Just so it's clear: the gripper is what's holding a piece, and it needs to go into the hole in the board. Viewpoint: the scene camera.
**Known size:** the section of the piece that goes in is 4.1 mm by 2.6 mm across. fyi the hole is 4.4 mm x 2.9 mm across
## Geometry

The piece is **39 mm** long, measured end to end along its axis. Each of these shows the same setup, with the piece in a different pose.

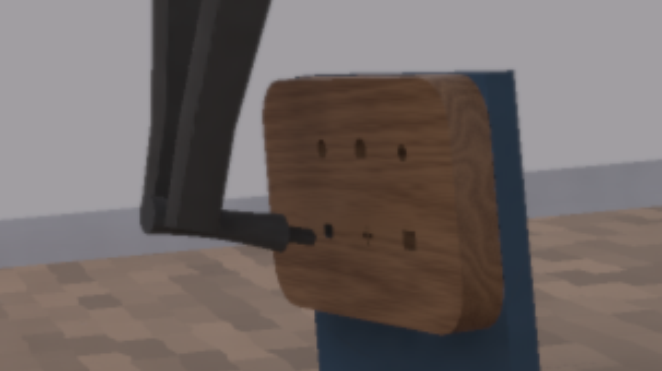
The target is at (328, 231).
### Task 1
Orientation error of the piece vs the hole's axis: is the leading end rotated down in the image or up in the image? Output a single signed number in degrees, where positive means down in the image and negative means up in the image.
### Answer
+14
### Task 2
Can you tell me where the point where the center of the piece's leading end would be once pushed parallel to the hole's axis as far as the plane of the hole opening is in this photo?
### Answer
(326, 235)
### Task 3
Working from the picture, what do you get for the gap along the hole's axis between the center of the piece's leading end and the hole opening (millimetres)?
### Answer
3.4 mm

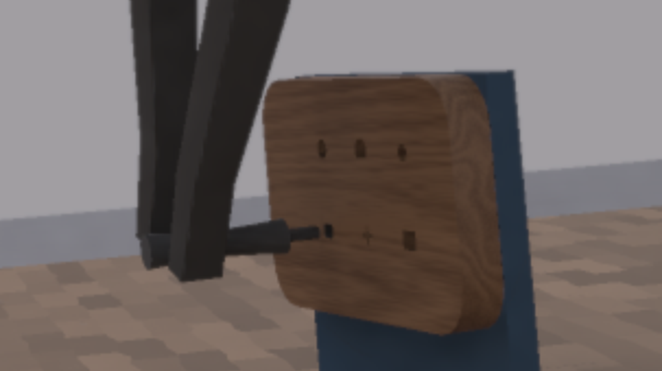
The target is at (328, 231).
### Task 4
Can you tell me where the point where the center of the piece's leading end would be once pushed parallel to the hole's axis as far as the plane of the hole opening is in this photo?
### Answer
(321, 231)
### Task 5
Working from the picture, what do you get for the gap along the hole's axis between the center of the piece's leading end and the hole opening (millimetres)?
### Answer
1.1 mm

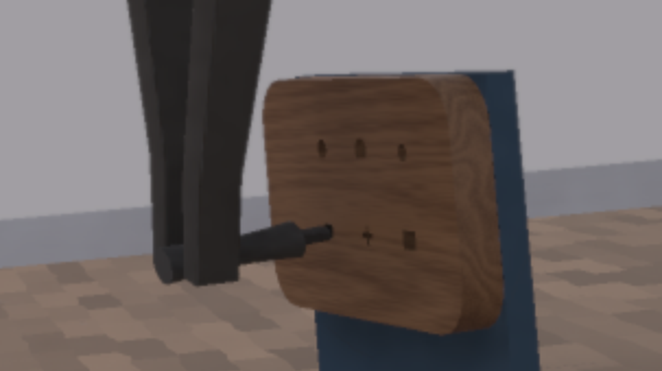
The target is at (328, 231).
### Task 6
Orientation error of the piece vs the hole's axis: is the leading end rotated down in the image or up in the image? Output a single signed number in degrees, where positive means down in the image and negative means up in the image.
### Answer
-4
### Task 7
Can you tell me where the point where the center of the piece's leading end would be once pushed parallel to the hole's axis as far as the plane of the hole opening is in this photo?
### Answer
(334, 231)
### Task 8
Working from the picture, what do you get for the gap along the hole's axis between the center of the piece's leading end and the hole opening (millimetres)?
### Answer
2.1 mm

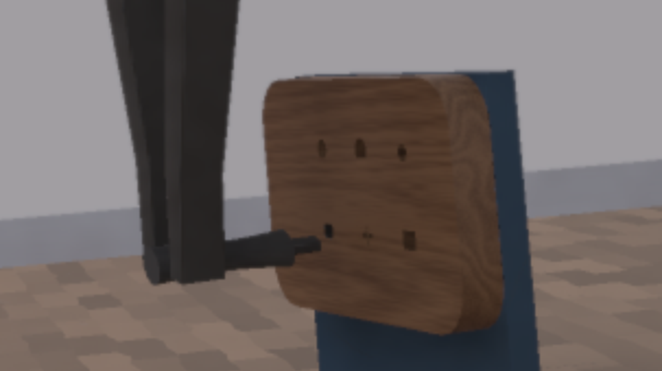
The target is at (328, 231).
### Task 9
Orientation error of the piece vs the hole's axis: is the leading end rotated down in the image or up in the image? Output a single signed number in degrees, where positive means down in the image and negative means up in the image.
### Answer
-1
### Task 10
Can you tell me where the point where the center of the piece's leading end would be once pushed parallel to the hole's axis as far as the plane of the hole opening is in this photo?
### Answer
(329, 242)
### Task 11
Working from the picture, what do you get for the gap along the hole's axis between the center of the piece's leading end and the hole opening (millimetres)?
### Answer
2.9 mm

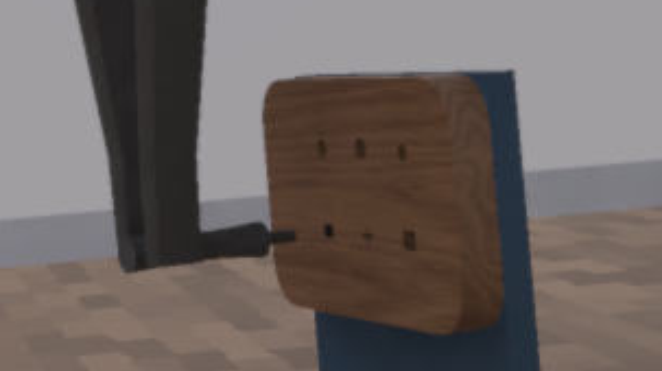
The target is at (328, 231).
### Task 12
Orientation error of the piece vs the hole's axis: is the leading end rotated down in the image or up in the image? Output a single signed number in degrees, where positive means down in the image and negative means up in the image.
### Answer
0
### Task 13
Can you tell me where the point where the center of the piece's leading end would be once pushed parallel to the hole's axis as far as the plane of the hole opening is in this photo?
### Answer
(328, 231)
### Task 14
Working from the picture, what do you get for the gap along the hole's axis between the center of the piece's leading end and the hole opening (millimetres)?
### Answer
8.7 mm

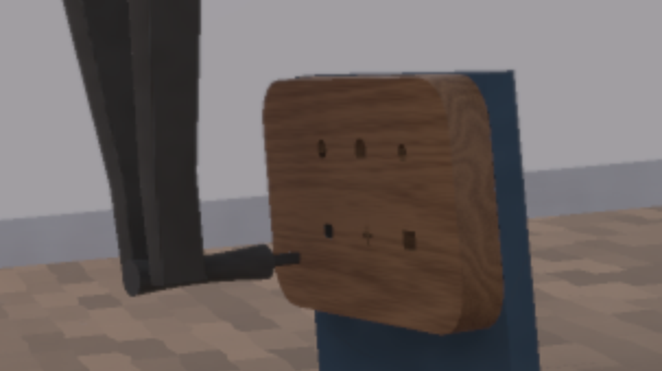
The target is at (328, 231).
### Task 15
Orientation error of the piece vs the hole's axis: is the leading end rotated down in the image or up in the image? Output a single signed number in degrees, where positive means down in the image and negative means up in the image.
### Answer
0
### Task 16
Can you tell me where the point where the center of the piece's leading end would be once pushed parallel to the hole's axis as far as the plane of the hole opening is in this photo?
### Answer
(329, 253)
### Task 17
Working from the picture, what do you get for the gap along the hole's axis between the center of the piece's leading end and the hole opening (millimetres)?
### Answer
8.0 mm

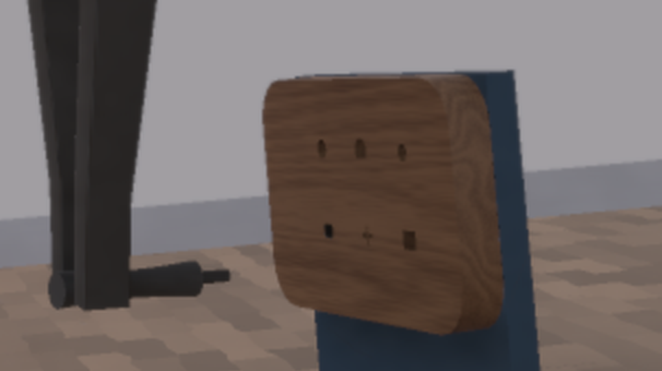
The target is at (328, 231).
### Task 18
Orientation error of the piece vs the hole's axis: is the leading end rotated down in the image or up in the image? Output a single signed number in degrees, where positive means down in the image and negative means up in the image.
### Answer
+2
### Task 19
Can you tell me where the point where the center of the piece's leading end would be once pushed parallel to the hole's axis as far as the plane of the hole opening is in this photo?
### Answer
(330, 262)
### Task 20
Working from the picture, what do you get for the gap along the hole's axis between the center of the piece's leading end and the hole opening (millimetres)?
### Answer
24.8 mm

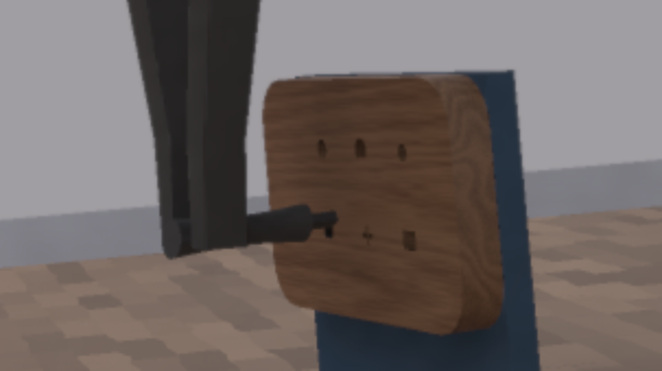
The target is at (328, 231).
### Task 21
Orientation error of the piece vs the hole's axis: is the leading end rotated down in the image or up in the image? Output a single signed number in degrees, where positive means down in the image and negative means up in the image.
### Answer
0
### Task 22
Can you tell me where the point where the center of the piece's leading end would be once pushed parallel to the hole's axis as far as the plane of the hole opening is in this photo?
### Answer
(340, 218)
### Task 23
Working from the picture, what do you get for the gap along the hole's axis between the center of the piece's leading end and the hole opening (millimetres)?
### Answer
1.6 mm
